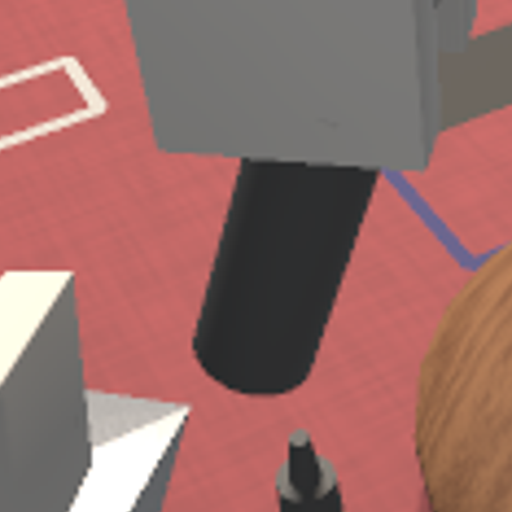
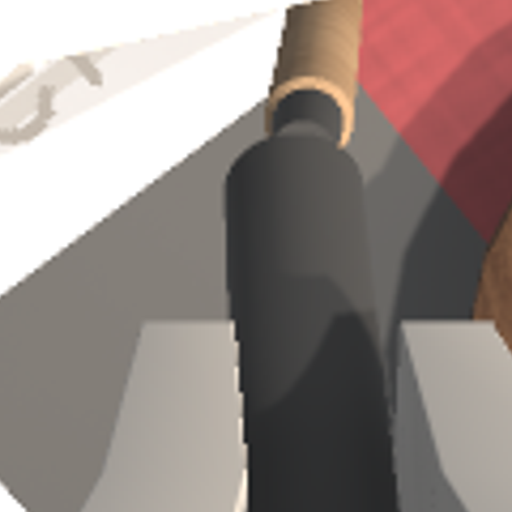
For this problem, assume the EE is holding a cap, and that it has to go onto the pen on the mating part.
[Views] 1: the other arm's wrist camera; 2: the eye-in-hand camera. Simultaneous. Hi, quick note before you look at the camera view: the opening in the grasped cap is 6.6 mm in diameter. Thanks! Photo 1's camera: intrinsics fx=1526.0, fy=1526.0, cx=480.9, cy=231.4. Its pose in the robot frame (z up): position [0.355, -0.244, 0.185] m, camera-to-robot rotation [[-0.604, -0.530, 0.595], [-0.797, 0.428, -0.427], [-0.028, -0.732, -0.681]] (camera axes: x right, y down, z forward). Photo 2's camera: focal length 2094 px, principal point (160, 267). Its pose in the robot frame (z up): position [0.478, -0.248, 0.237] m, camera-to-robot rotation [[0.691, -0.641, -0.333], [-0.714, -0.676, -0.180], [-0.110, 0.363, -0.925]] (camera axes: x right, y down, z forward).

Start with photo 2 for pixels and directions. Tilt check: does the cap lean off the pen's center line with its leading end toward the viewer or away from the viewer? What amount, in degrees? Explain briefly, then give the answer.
If it were straight, the cap would be seen about 19° from end-on
It's seen about 38° from end-on
Its back end leans 38 - 19 = 19° away from the viewer, so its leading end points toward the viewer
=> 19° toward
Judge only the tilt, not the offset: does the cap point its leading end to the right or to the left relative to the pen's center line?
left
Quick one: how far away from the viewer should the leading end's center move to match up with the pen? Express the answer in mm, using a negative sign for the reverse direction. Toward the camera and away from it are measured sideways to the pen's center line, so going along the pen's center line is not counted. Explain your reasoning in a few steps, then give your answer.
Photo 2: leading end at (293, 186), pen at (299, 175)
Photo 1: leading end at (252, 353), pen at (299, 437)
Let g be the gap along the axis, d the offset away from photo 2's camera, and s the offset to the right in photo 2
s ≈ -0.4 mm
In photo 2 it looks 0.9 mm out along the axis: 0.33 g + 0.95 d = 0.9
In photo 1 it looks 7.6 mm out along the axis: 0.65 g - 0.36 d + 0.67 s = 7.6
Solving: g = 10.6 mm, d = -2.7 mm
=> 2.7
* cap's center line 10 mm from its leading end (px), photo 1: (279, 267)
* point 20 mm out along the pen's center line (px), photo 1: (271, 275)
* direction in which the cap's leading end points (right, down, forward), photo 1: [-0.30, 0.73, 0.61]
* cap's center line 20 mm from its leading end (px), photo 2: (306, 372)
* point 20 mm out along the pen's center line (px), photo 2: (286, 268)
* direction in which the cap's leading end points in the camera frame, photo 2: [0.01, -0.64, 0.77]
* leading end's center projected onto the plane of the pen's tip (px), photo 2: (300, 142)
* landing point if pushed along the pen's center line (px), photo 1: (268, 434)
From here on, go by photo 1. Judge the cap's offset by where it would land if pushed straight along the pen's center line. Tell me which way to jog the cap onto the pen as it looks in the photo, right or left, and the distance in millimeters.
Right, 2.6 millimeters
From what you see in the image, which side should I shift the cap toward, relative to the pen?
The right
